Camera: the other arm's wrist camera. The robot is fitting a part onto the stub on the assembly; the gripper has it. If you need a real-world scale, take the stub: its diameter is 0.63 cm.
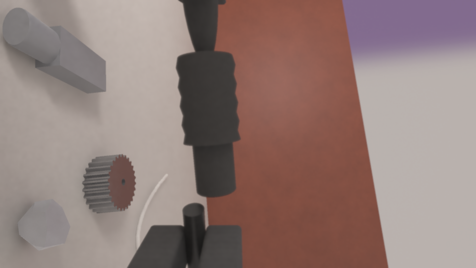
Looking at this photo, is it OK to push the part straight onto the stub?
Not yet. Swing the part's tail end 2 degrees right and 14 degrees toward the camera, pivoting on its leading end. Shift the part 7.1 mm left and 4.8 mm toward the camera. Then push it straight on.
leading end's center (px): (216, 190)
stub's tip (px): (193, 209)
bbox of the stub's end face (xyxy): [182, 202, 204, 216]
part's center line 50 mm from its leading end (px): (201, 19)
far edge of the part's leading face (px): (215, 184)
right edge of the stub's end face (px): (204, 208)
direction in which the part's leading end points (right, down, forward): [0.07, 0.99, 0.11]
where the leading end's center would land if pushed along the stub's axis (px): (216, 197)
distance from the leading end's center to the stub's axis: 8.5 mm
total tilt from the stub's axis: 14 degrees
